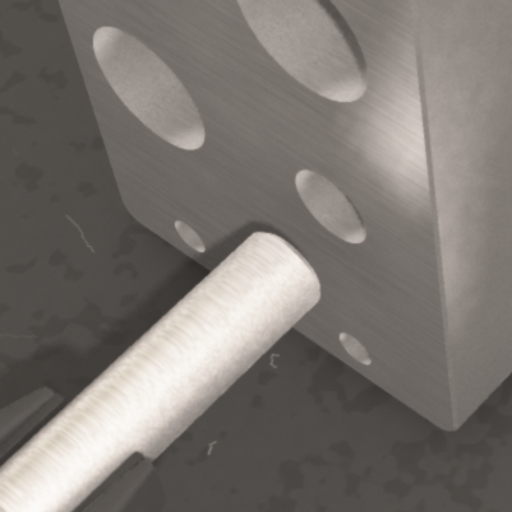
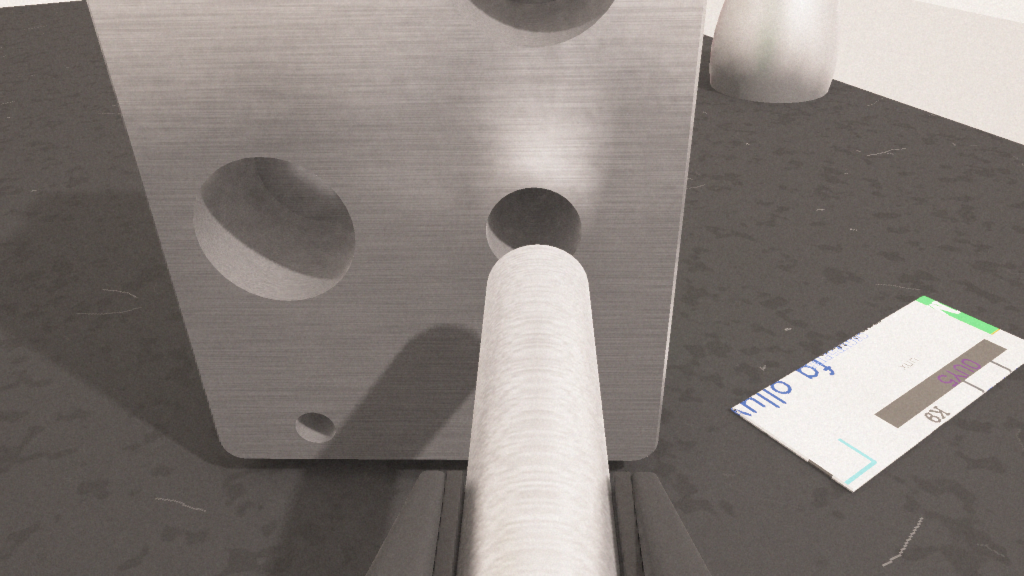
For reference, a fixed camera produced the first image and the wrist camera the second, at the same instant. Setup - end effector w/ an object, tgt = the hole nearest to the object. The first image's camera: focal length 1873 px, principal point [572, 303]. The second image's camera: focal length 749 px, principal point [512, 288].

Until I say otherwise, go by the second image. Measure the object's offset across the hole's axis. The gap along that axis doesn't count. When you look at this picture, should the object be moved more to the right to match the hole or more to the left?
left

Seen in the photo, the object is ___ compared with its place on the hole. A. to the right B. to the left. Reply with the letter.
A

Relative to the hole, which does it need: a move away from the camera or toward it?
toward

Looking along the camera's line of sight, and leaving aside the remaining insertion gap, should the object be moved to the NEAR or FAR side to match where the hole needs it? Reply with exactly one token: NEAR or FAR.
NEAR
